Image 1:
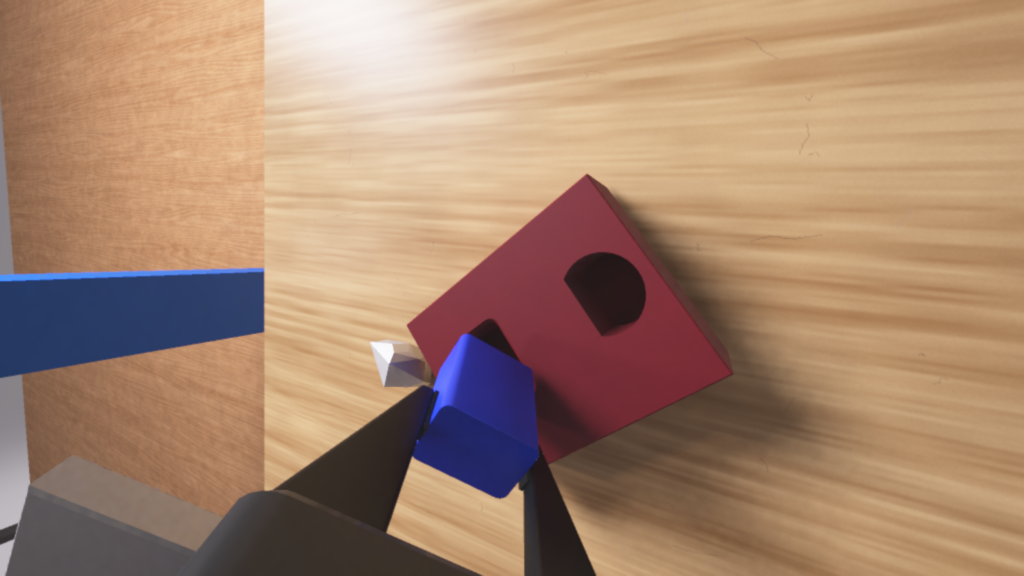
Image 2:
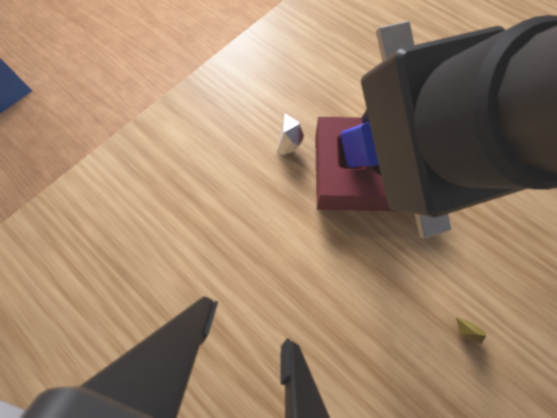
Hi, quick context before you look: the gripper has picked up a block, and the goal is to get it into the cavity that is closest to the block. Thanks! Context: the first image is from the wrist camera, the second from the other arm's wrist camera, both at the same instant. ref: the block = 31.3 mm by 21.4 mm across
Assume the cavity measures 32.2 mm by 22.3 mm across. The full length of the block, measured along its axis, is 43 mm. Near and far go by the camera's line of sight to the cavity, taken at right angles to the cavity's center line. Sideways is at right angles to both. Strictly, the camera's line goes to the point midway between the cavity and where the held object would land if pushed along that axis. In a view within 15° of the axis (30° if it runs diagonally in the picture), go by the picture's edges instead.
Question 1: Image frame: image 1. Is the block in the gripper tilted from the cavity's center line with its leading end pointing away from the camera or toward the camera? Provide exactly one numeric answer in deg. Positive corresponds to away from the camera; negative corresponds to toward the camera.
15

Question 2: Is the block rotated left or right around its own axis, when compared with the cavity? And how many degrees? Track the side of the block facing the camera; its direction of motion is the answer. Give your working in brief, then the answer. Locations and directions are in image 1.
Across its leading end, its midline runs from [450, 352] to [520, 390]
Matched to the cavity, that would run from [459, 343] to [512, 399]
So it's rolled about 19° left
So: left, 19°

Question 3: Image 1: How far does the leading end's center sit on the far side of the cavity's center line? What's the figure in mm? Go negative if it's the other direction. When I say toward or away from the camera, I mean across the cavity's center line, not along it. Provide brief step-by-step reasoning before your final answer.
Image 1: leading end at [486, 372], cavity at [493, 367]
Image 2: leading end at [355, 147], cavity at [351, 151]
Let g be the gap along the axis, d the offset away from image 1's camera, and s the offset downward in image 1
s ≈ 0.5 mm
In image 1 it looks 3.3 mm out along the axis: 0.54 g + 0.84 d = 3.3
In image 2 it looks 4.9 mm out along the axis: 0.55 g - 0.21 d - 0.81 s = 4.9
Solving: g = 8.9 mm, d = -1.8 mm
So: -1.8

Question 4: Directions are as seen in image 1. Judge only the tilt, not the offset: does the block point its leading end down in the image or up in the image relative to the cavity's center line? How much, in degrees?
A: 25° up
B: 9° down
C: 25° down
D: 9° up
A
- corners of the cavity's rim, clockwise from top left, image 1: [455, 346], [492, 319], [535, 389], [494, 414]
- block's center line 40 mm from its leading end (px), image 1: [476, 446]
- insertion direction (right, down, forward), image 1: [0.44, -0.07, 0.89]
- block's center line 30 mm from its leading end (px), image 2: [370, 143]
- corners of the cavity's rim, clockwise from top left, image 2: [338, 136], [363, 136], [365, 168], [339, 167]
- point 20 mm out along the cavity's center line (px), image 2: [356, 139]
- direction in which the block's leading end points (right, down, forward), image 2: [-0.17, -0.09, 0.98]
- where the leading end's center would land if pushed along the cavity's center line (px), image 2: [353, 152]
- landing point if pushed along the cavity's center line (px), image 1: [497, 366]

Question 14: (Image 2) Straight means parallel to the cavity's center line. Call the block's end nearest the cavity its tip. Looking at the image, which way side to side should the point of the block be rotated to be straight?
Right

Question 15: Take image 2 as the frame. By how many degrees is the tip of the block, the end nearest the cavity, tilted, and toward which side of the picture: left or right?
19° to the left
